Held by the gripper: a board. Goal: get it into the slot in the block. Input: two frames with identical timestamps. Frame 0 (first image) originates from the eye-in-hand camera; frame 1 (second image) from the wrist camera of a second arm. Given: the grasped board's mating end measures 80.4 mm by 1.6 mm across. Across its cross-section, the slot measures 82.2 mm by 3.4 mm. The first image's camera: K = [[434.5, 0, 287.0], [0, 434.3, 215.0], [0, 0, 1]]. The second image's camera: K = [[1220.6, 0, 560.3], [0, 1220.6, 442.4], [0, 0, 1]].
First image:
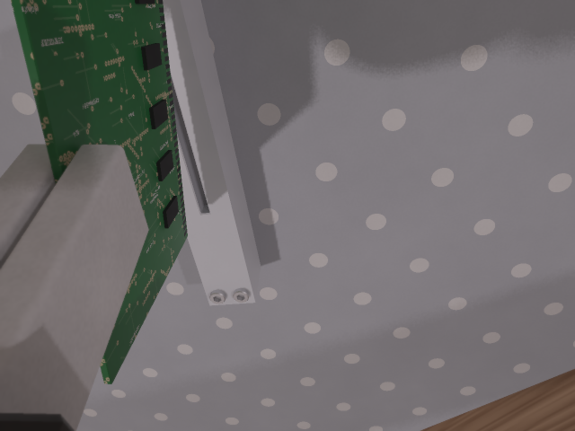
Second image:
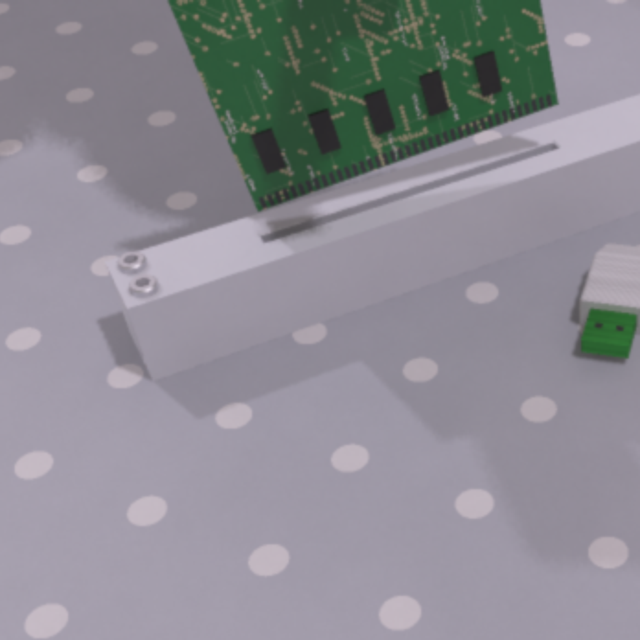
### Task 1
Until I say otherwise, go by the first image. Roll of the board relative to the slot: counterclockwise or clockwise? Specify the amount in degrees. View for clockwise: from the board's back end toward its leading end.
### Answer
Clockwise, 8 degrees
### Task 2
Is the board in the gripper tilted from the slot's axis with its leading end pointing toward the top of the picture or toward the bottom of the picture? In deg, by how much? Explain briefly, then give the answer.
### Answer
Leading end at (172, 115)
30 mm back along its center line: (136, 146)
If it were straight, that would be at (139, 163)
The difference has a component of 17.2 px toward the top of the picture
At about 3.94 px/mm, that's 17.2 / 3.94 = 4.4 mm
Its back end leans asin(4.4 / 30) = 8° that way, so its leading end points toward the bottom of the picture
Answer: Down, 8 degrees
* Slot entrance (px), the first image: (173, 104)
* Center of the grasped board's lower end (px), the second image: (410, 156)
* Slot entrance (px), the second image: (415, 189)
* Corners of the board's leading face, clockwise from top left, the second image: (263, 206), (550, 104), (552, 107), (265, 210)
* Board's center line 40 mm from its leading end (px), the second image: (367, 11)
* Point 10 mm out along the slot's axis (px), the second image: (411, 156)
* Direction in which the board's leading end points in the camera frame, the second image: [0.15, 0.64, 0.75]
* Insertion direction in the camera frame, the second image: [0.01, 0.68, 0.73]
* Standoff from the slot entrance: 8.7 mm
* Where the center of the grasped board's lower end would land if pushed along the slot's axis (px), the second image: (413, 185)
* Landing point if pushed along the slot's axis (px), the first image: (179, 105)
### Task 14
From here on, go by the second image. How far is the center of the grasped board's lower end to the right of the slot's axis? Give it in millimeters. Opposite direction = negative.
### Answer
-0.4
